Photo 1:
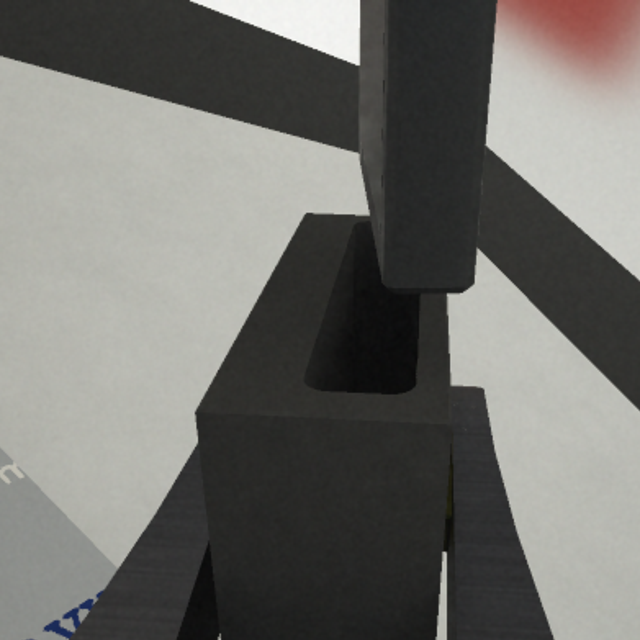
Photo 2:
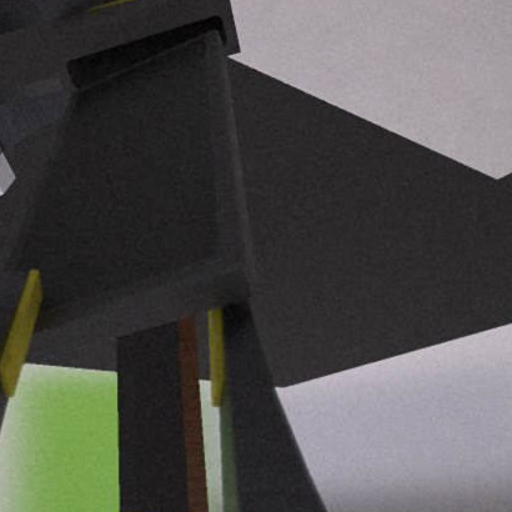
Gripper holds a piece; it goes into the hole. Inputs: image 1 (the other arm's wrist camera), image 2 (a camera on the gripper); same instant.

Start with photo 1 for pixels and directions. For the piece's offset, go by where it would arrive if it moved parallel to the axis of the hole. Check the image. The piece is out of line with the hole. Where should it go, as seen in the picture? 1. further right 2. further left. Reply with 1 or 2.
2
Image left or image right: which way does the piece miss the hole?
Image right
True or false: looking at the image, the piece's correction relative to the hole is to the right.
False
